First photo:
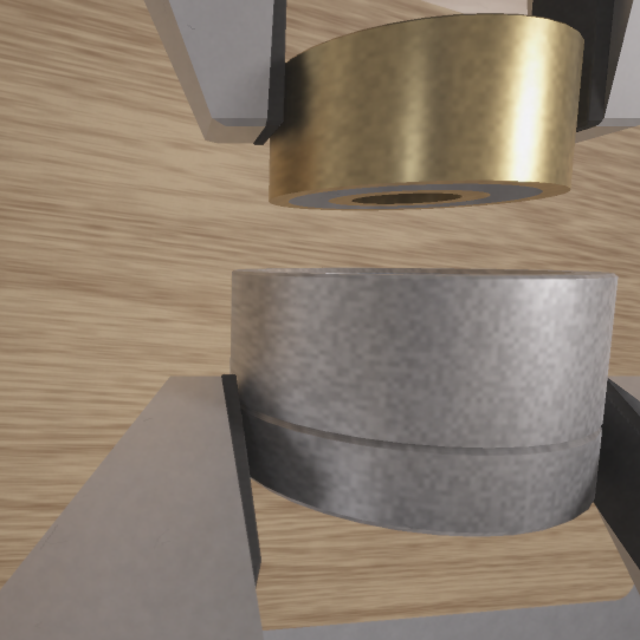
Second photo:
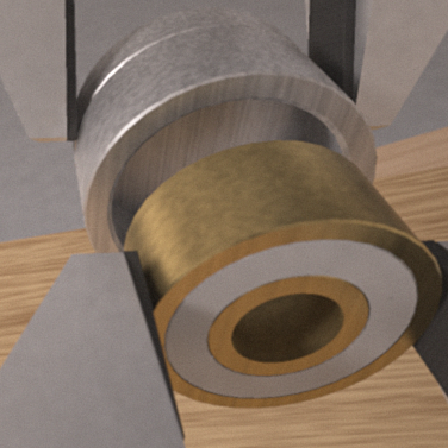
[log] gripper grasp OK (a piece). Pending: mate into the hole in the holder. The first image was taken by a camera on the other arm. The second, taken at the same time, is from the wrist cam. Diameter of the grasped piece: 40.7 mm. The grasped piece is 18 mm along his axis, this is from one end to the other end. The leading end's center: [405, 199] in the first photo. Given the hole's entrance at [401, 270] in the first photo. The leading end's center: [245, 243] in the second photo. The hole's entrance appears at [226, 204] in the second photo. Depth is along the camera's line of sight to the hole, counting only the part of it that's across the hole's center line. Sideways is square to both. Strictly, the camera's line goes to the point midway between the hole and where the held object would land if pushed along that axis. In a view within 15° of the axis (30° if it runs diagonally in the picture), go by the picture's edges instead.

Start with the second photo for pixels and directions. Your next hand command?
It's lined up and straight, so slide it straight in.
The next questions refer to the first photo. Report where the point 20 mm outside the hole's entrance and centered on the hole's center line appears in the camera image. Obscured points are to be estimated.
[408, 135]
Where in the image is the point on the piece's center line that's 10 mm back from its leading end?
[408, 130]
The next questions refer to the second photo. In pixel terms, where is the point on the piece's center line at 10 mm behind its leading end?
[266, 287]
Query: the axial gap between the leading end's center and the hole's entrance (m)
0.0108
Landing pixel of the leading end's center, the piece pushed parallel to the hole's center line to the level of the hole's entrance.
[226, 204]
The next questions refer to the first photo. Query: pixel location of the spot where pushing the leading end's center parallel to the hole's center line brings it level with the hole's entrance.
[401, 270]
